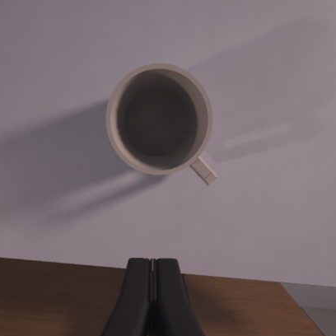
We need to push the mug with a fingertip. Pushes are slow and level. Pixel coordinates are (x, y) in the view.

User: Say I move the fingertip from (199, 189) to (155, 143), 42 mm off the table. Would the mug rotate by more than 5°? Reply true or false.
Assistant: true
